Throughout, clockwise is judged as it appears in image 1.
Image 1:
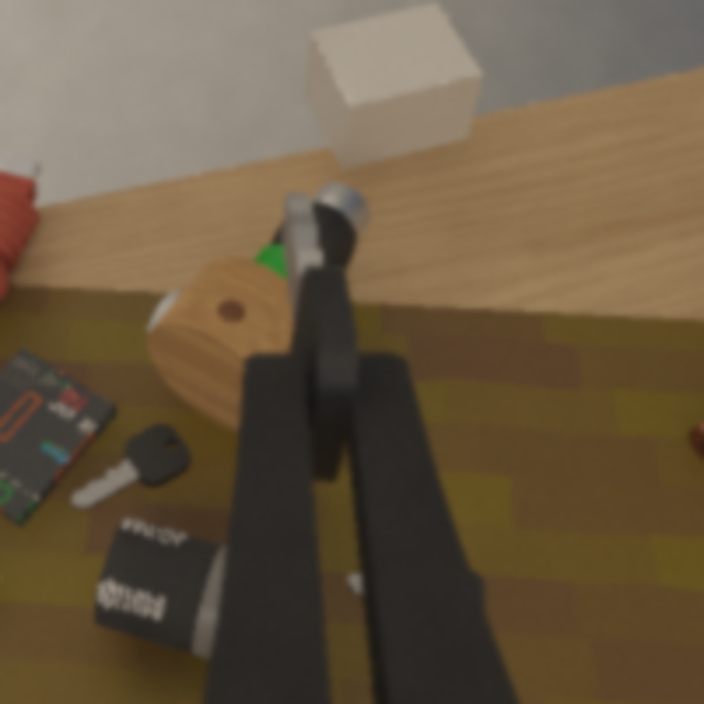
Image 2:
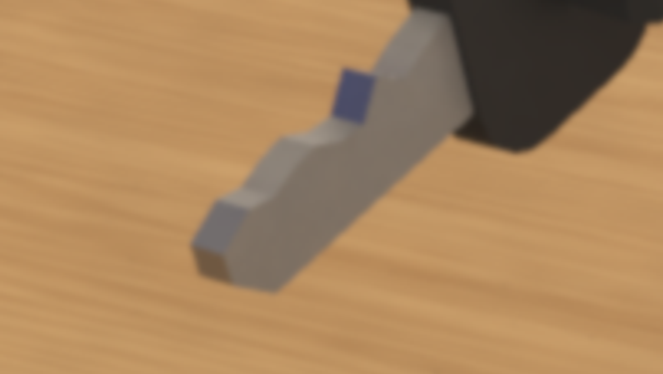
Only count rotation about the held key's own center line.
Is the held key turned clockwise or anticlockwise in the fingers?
Clockwise
